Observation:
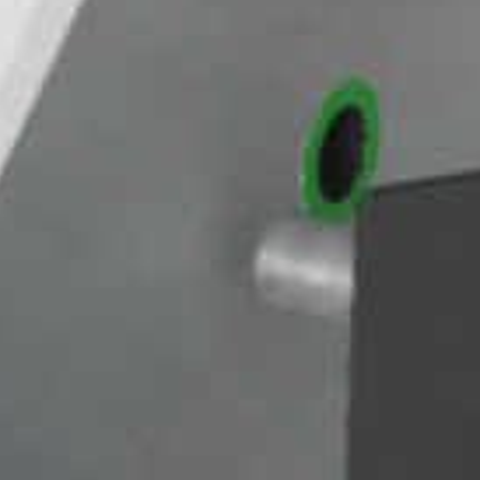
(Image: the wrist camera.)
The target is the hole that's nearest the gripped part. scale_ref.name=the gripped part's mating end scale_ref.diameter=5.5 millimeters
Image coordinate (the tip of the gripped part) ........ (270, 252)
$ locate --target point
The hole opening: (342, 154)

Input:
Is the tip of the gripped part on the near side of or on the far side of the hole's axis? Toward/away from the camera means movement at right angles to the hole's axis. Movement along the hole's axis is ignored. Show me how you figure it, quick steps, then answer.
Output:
Leading end at (270, 252), hole at (342, 154)
Gap along the axis ≈ 1.3 mm
Pushed straight in, it lands at (250, 247)
Its miss has a component of 67.0 px to the near side
Scale that way ≈ 8.12 px/mm
Offset = 67.0 / 8.12 = 8.3 mm
=> Near side
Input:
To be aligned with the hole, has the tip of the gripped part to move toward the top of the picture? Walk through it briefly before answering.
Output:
Leading end at (270, 252), hole at (342, 154)
Gap along the axis ≈ 1.3 mm
Pushed straight in, it lands at (250, 247)
Its miss has a component of 112.7 px toward the bottom of the picture
Scale that way ≈ 16.99 px/mm
Offset = 112.7 / 16.99 = 6.6 mm
=> Yes
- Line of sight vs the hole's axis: 62 deg
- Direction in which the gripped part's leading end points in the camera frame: [-0.88, -0.24, 0.40]
